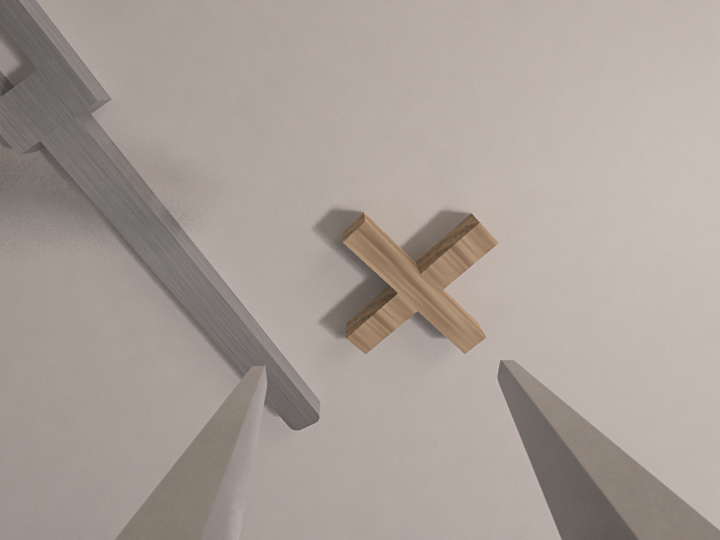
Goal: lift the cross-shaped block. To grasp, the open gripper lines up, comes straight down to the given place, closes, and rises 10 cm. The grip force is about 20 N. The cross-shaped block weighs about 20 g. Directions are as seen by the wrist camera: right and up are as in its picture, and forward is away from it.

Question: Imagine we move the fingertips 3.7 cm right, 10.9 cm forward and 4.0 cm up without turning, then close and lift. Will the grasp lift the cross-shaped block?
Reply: No.

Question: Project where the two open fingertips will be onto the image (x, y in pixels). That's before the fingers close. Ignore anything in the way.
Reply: (382, 247) and (500, 245)
